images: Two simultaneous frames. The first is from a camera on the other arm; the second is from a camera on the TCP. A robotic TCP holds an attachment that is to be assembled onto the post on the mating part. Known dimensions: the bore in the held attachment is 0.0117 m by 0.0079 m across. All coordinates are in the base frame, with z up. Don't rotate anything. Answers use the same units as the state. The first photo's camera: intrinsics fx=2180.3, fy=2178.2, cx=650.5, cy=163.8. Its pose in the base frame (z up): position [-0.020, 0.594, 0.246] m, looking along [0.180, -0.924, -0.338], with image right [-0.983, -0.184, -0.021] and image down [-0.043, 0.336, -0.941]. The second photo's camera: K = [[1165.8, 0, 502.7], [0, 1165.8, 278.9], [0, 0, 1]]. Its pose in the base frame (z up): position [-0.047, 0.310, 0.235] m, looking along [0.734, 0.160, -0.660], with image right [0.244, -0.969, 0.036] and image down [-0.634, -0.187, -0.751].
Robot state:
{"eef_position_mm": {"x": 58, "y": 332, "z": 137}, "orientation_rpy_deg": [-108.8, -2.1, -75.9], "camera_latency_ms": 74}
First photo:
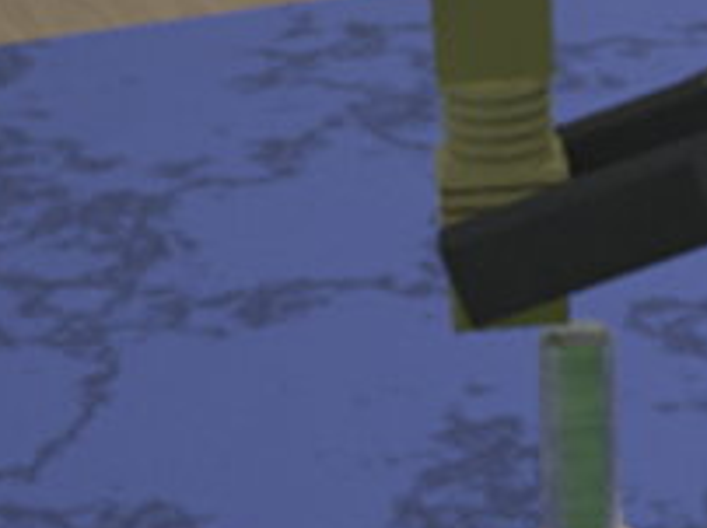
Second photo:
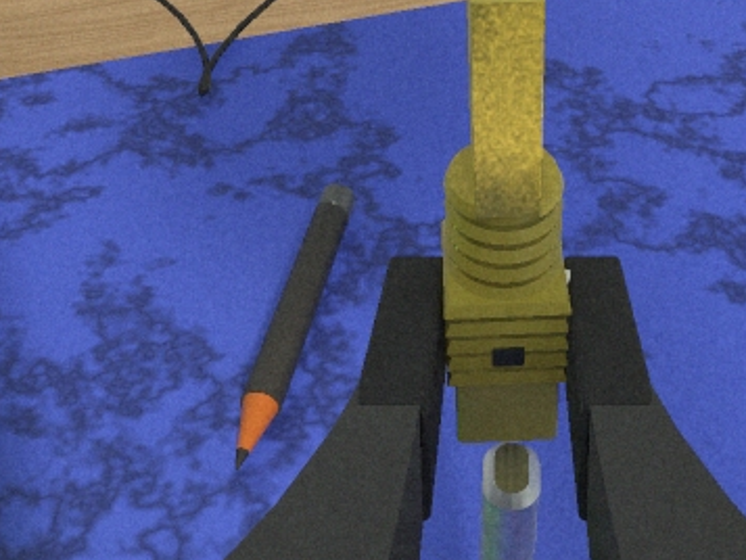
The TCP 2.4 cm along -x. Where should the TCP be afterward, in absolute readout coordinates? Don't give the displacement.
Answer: {"x": 34, "y": 332, "z": 137}
